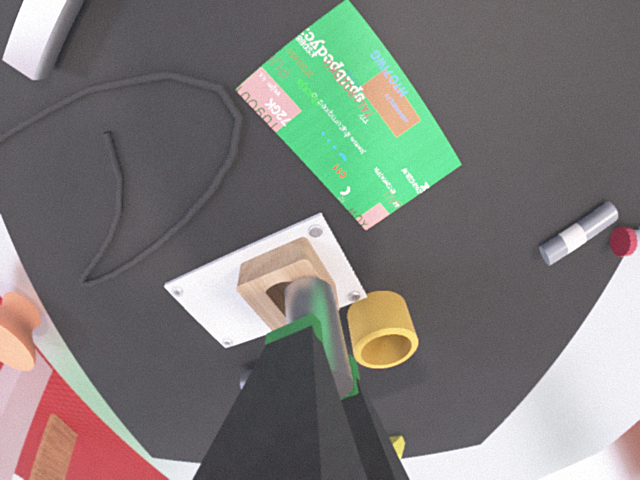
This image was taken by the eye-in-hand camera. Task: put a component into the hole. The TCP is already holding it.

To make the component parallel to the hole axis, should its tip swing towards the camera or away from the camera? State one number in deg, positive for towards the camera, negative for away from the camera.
+1
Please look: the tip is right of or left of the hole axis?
Right
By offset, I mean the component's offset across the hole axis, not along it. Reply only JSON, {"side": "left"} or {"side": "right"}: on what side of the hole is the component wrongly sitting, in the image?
{"side": "right"}
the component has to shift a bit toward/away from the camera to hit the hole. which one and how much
away, 4.3 mm
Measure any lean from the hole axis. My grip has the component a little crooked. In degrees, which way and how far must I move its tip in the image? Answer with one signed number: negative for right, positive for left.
-3°
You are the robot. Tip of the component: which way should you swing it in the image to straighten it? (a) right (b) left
a
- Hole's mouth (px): [289, 300]
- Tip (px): [308, 297]
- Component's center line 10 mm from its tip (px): [310, 313]
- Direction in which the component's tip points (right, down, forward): [-0.11, -0.56, 0.82]
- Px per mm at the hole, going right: 2.2
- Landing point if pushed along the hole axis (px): [308, 293]
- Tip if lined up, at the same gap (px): [289, 304]
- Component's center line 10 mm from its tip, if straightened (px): [309, 313]
